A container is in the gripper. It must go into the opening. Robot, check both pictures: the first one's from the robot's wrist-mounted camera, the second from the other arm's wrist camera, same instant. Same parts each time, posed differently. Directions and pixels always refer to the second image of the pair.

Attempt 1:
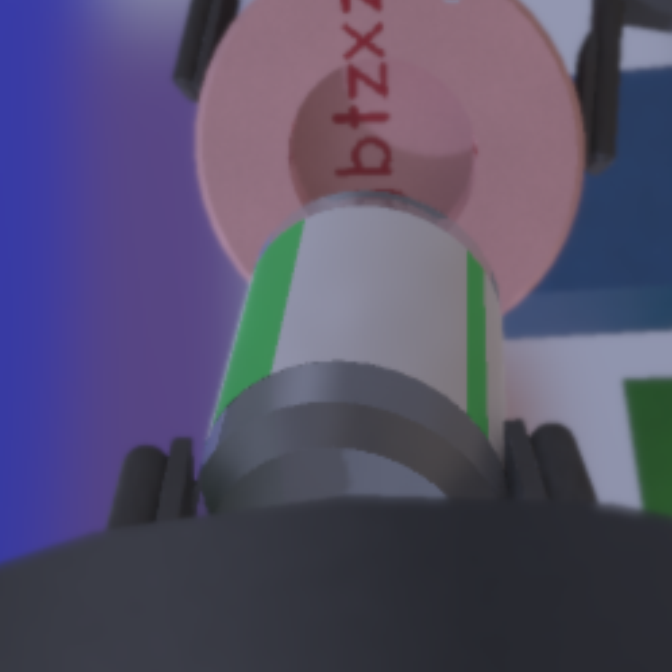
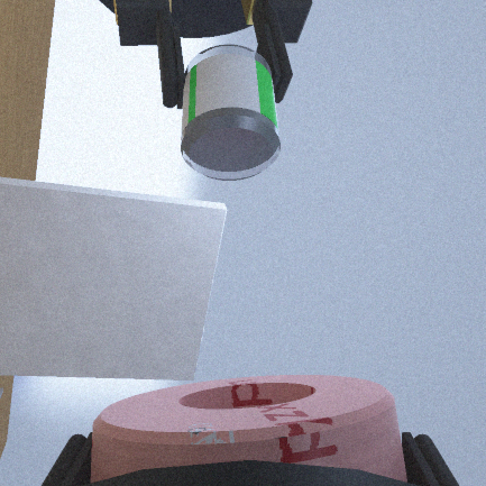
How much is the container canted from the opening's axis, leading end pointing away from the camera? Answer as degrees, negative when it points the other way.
-21
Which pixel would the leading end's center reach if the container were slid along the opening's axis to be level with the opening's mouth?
(245, 392)
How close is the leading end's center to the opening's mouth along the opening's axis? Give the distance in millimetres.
51 mm

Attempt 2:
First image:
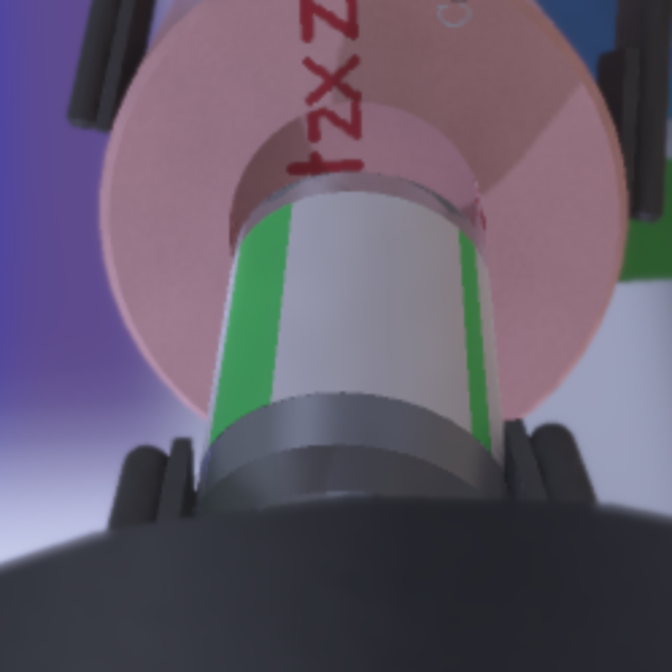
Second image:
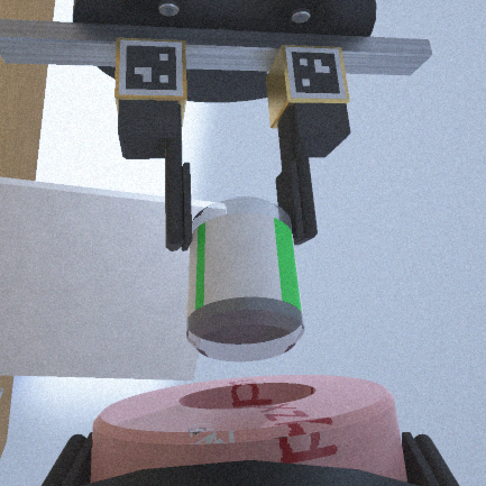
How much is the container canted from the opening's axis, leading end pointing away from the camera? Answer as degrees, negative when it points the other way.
-23
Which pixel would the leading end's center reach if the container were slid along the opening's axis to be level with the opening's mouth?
(249, 396)
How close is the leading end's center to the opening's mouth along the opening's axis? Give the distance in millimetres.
9 mm

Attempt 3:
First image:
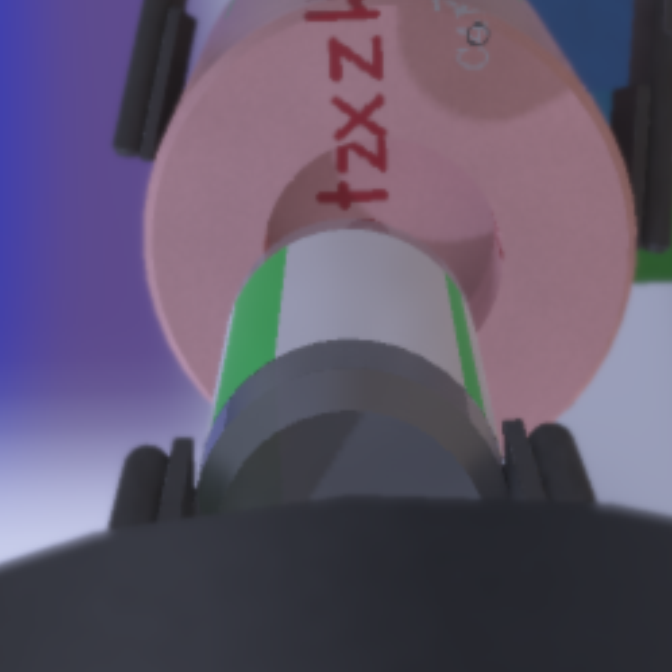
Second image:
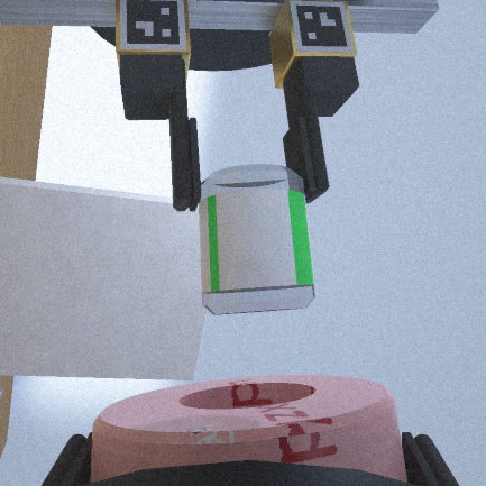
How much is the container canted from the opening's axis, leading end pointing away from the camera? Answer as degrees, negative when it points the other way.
0
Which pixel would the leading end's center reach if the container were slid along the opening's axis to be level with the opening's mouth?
(265, 392)
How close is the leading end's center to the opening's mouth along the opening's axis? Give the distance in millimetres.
15 mm
